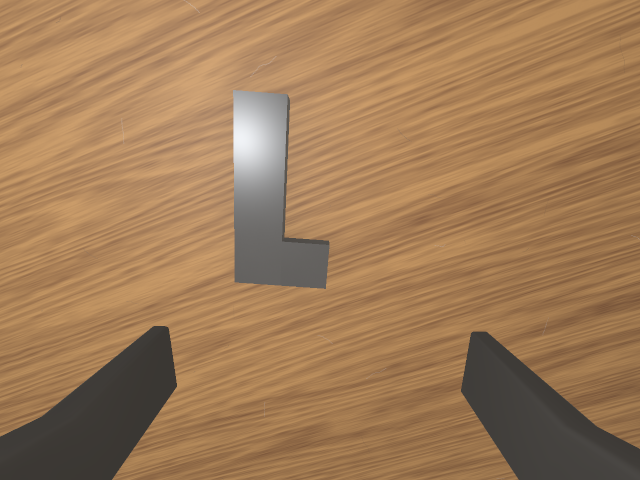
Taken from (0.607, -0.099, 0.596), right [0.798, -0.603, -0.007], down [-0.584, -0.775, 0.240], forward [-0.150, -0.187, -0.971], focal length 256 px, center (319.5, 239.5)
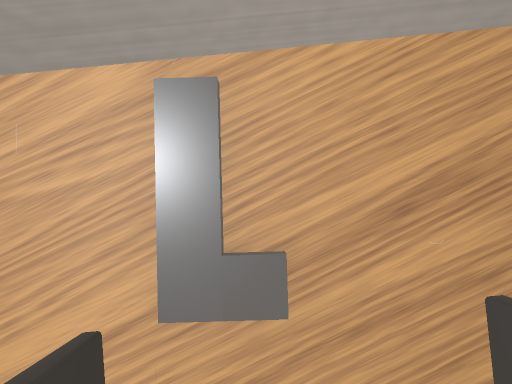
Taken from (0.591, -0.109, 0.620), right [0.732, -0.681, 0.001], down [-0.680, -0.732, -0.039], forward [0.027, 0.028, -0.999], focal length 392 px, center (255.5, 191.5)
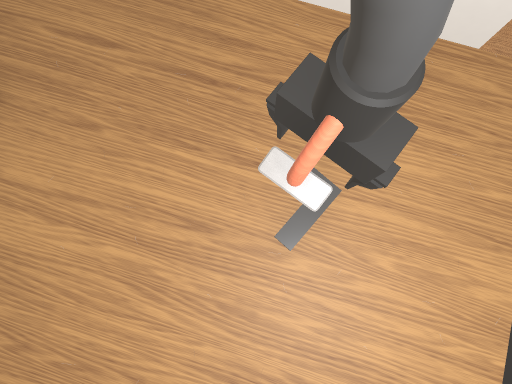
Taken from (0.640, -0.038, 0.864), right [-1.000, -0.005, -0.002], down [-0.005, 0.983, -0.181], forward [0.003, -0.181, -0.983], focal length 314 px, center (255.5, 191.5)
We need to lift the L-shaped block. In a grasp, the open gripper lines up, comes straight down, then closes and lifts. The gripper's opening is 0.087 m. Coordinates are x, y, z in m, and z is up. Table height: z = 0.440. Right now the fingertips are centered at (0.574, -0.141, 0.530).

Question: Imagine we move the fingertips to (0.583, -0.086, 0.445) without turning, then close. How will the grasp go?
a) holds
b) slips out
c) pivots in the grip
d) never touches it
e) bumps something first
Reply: a
